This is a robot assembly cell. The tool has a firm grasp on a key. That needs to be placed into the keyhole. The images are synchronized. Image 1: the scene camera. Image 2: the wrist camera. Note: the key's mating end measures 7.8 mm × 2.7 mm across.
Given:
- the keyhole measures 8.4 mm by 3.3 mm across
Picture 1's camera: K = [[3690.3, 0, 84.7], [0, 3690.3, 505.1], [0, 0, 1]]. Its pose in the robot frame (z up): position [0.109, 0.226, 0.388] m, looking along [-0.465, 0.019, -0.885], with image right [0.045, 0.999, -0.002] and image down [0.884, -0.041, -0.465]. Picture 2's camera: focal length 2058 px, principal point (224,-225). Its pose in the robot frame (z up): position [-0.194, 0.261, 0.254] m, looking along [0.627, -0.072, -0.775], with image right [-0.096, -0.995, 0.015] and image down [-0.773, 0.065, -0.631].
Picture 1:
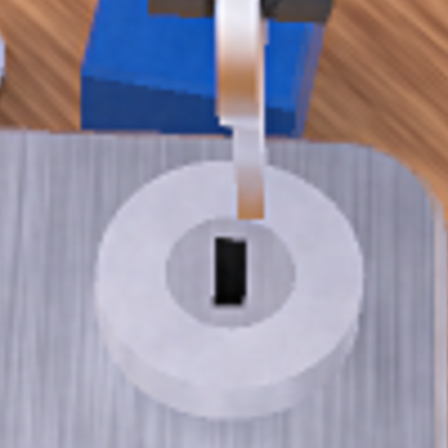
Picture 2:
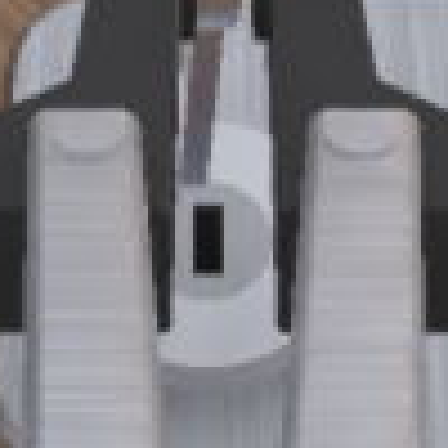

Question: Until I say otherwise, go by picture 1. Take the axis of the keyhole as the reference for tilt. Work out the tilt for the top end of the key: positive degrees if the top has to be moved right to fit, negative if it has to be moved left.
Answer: +3°
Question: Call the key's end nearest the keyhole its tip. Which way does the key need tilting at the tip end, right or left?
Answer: Left
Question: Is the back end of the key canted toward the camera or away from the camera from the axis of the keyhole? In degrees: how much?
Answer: toward, 6°
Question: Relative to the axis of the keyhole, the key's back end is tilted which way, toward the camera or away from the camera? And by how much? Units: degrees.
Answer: toward, 6°
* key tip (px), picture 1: (251,206)
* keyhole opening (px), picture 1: (230,272)
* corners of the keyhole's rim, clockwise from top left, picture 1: (215,238), (246,239), (245,307), (213,306)
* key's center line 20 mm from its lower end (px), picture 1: (247,113)
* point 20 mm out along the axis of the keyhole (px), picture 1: (236,169)
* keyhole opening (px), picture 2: (207,239)
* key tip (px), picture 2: (191,170)
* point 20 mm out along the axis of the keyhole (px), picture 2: (209,147)
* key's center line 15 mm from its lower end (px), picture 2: (200,81)
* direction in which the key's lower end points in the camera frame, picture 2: [-0.07, 0.70, 0.71]
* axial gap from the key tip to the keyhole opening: 0.0143 m
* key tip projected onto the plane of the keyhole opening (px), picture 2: (191,234)
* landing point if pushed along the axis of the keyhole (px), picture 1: (246,278)
